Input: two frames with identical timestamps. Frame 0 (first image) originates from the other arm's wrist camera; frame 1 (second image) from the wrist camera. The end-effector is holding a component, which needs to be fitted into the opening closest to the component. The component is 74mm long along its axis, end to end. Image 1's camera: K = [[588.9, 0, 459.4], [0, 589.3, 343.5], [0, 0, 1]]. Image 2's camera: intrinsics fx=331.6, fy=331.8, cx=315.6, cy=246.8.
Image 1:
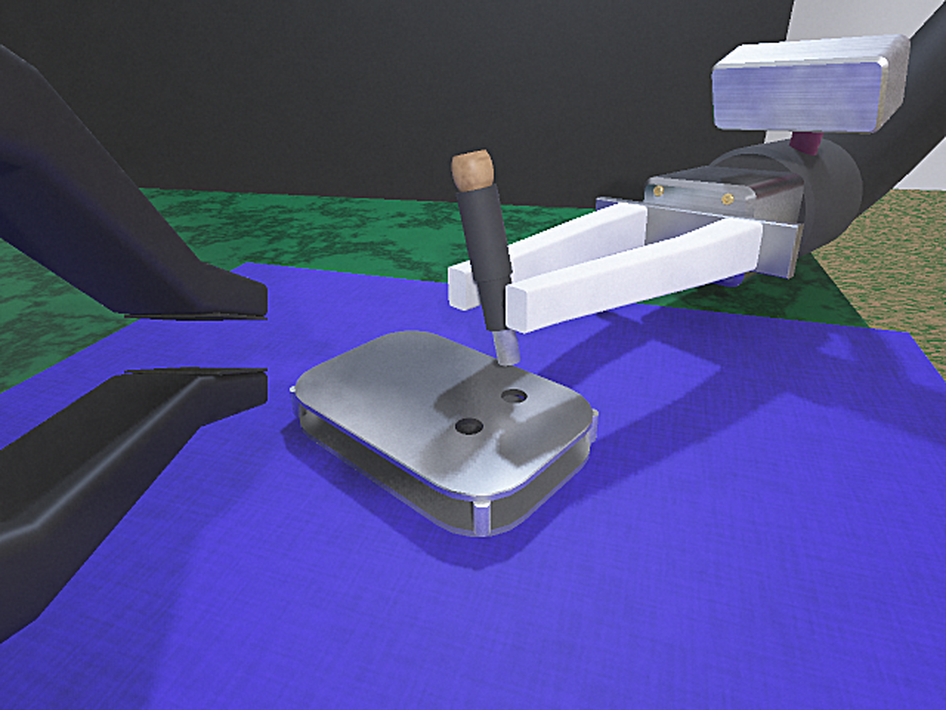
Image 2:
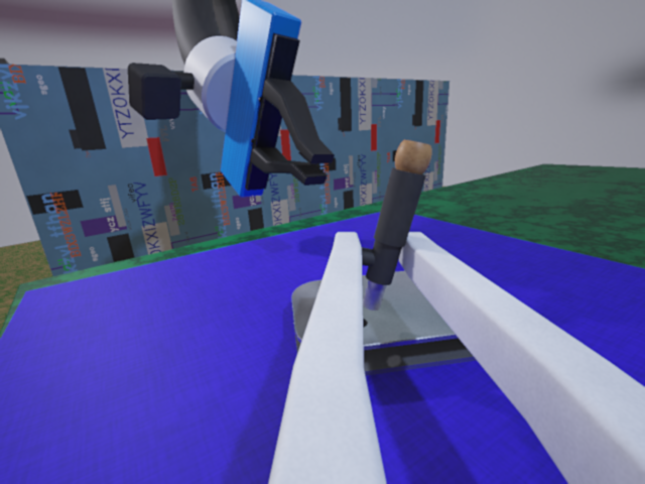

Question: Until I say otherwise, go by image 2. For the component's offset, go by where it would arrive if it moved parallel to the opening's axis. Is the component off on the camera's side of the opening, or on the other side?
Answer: the camera's side
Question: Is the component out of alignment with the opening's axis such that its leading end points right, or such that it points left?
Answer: left
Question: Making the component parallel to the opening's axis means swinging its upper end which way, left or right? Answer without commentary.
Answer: left
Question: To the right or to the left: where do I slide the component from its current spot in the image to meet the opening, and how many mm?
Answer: To the left, 6 mm
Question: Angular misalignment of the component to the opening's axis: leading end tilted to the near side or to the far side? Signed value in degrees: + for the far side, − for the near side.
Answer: -3
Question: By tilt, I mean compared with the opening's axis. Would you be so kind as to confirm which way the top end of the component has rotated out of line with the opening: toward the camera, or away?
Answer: Away
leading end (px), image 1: [509, 361]
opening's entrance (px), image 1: [514, 396]
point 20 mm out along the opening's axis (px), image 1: [515, 347]
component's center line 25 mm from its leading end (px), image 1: [496, 295]
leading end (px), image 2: [370, 306]
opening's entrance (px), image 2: [357, 322]
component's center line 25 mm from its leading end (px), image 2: [384, 256]
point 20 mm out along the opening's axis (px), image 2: [357, 285]
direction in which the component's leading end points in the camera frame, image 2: [-0.20, 0.93, 0.31]
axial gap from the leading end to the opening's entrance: 11 mm
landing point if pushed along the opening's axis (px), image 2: [370, 325]
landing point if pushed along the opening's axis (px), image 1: [509, 386]
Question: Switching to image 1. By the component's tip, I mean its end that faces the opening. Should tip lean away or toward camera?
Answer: away
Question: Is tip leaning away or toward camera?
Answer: toward
